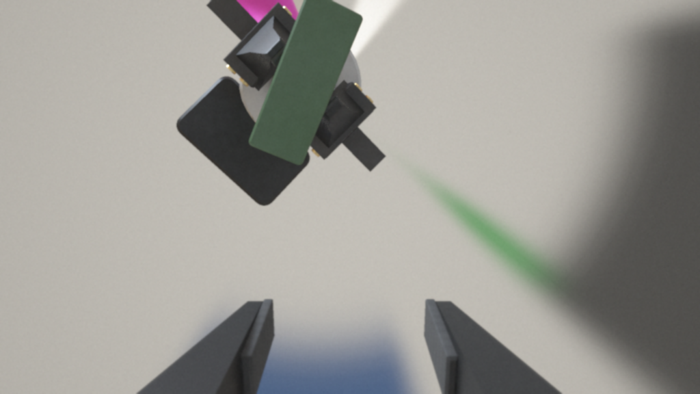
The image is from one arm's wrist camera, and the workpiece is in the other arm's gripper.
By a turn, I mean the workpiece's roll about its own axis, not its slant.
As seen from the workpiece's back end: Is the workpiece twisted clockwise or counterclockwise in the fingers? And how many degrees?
Clockwise, 22 degrees

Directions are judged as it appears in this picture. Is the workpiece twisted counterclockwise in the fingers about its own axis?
Yes
